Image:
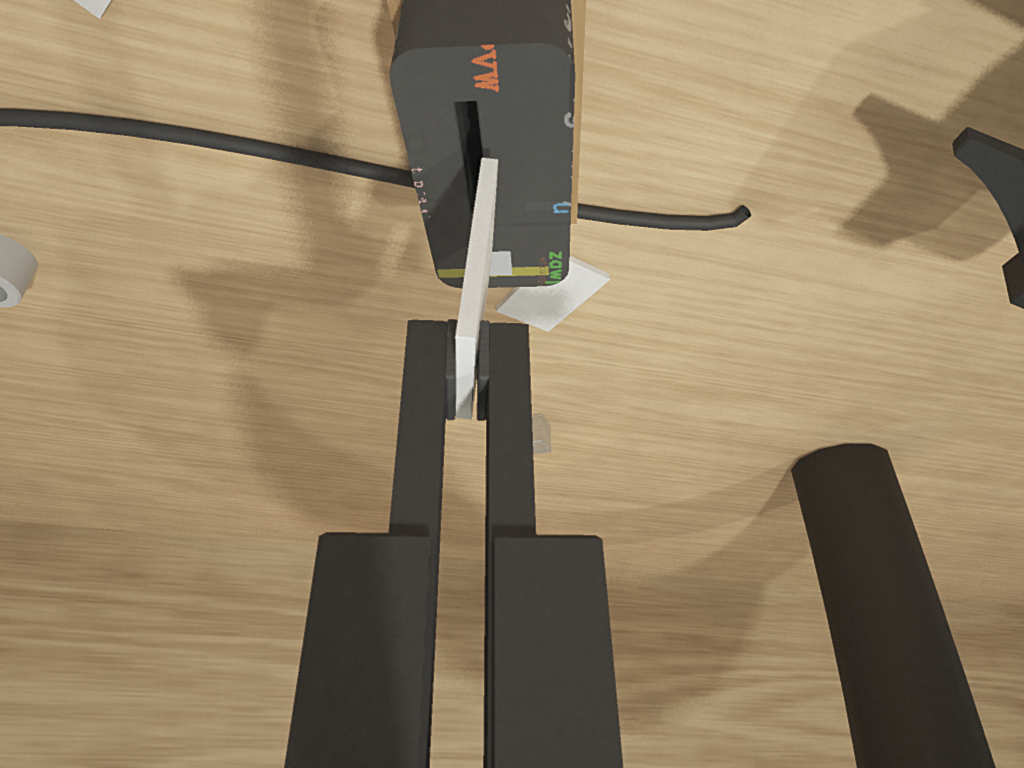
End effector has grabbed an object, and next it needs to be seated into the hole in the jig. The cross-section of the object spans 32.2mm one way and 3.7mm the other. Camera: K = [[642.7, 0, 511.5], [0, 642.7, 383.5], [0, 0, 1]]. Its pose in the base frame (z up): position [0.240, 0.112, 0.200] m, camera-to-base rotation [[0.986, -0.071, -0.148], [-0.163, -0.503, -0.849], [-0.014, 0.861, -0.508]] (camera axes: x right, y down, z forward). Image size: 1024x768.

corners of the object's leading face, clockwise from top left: [482, 157], [498, 159], [491, 255], [478, 254]
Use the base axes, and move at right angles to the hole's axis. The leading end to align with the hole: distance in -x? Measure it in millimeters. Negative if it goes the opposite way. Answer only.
2
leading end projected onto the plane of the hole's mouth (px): [488, 184]
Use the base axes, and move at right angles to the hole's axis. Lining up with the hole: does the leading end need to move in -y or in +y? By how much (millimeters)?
7 mm +y
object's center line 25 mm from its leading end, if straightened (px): [483, 289]
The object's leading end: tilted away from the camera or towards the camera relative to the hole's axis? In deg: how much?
1° away
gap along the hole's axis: 9 mm
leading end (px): [487, 210]
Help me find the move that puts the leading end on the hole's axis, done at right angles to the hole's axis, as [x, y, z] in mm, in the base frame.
[-2.4, 7.5, 0.0]
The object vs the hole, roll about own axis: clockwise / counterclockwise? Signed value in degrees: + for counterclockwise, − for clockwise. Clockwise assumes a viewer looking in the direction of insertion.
-7
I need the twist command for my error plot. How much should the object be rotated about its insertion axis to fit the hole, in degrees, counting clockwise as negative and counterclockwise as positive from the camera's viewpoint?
7°
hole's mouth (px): [473, 162]
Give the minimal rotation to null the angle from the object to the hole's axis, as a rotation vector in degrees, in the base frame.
[2, 3, 0]
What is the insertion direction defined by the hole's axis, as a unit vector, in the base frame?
[0.00, 0.00, -1.00]
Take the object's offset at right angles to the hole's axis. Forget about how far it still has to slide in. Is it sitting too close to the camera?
No
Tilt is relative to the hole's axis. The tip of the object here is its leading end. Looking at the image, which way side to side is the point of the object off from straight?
Right
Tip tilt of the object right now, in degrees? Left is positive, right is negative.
-3°
